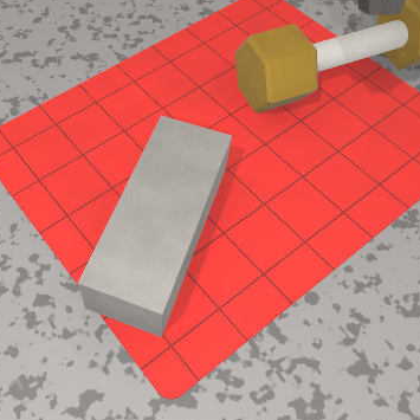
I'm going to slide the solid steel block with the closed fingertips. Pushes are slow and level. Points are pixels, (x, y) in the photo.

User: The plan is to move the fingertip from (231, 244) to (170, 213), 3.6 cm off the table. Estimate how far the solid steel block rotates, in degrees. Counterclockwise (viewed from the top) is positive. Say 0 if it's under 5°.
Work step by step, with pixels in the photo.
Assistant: In the photo, it goes mostly left.
The center of mass is at (161, 218). Projected to the push's height, it's at (161, 208).
The push's line passes through the center of mass.
Pushing left, through the center of mass, slides it with almost no turn.
Answer: 0
